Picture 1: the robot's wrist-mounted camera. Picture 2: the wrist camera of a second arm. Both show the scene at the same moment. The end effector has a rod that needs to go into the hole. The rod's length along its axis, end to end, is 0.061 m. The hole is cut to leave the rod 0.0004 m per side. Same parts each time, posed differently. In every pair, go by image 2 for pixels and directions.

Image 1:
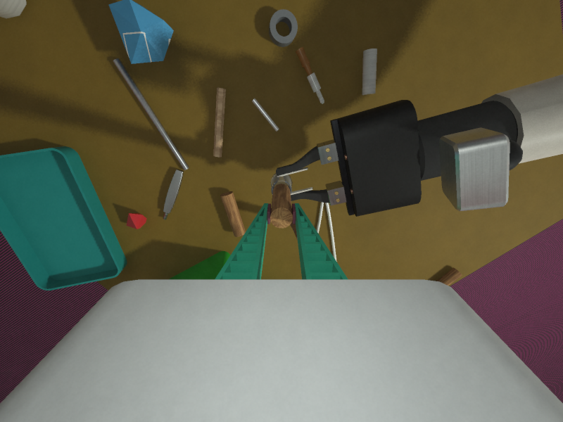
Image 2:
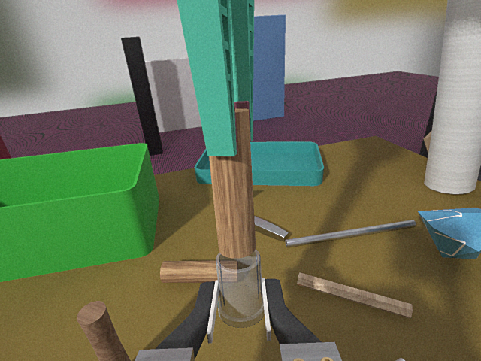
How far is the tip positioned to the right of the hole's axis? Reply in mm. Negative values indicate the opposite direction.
0.0

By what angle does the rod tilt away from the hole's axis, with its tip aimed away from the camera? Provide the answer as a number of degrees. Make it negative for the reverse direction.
0

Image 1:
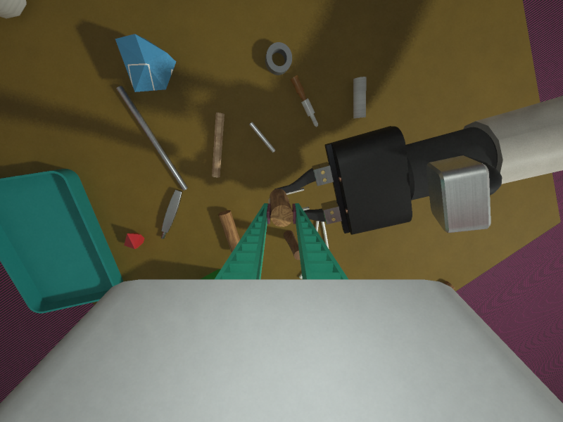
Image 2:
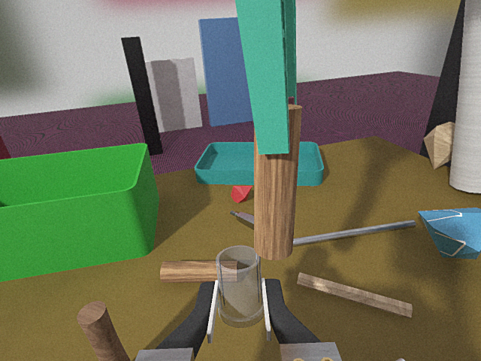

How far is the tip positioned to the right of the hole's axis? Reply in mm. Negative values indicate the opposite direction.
16.0

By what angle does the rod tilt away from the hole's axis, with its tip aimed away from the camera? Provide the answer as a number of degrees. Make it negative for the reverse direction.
3

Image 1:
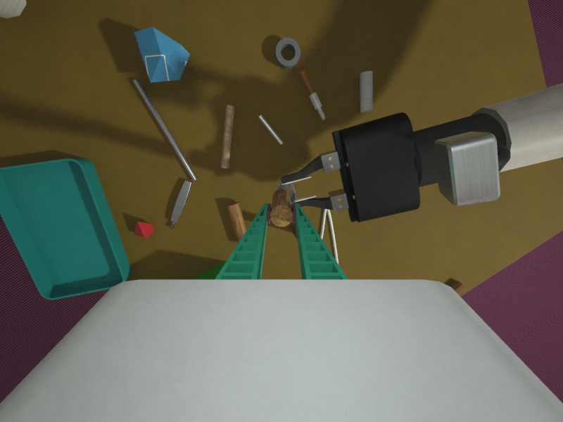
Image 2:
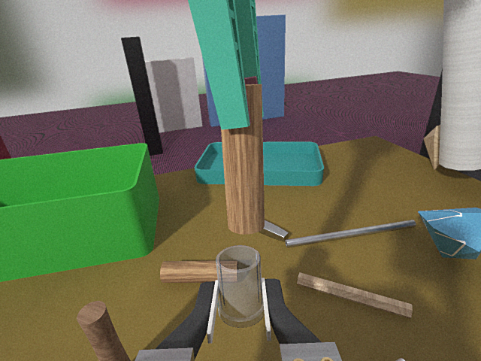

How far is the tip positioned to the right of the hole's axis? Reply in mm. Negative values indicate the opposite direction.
4.8

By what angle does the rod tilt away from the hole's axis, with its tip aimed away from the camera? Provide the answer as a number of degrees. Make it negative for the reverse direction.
0

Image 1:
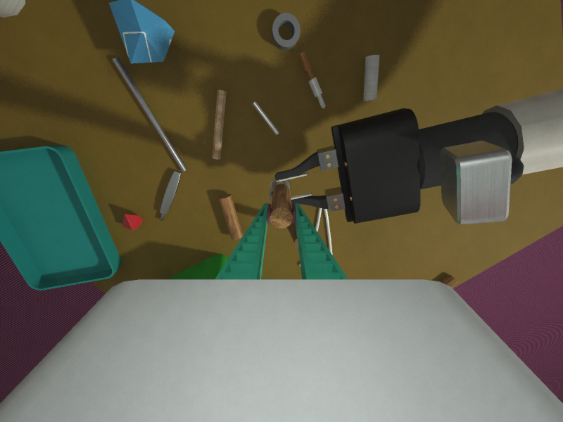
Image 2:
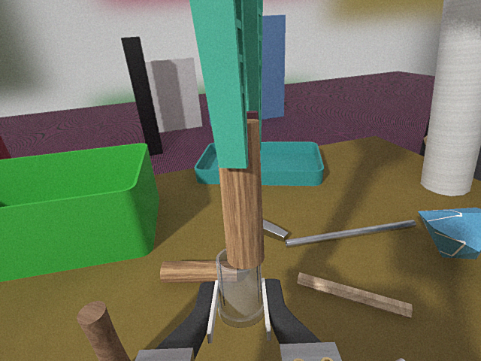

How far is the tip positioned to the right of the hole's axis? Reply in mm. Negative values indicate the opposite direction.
3.5

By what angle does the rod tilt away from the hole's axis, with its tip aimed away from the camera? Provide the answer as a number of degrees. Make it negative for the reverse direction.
0

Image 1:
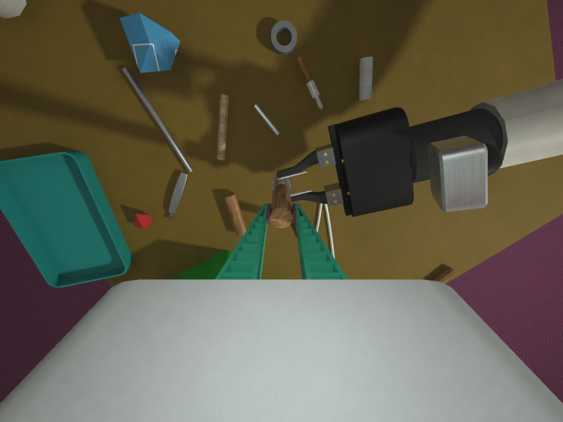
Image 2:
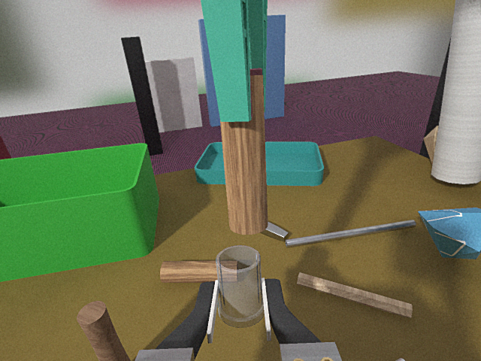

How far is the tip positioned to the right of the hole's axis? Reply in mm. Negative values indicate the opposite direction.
5.8

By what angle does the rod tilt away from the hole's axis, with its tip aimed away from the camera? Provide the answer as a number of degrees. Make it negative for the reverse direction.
0

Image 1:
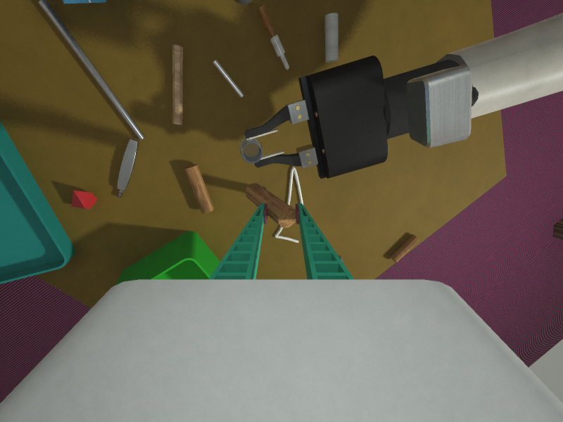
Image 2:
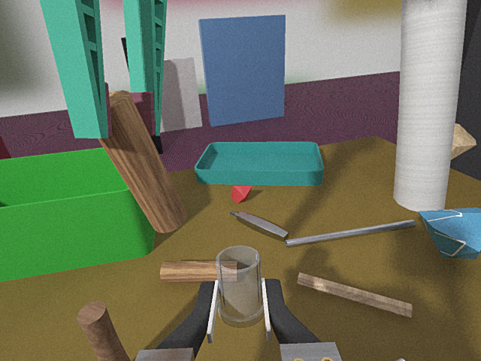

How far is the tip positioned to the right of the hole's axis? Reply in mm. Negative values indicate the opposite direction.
-29.2

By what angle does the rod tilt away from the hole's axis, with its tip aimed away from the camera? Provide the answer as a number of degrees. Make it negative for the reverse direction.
19
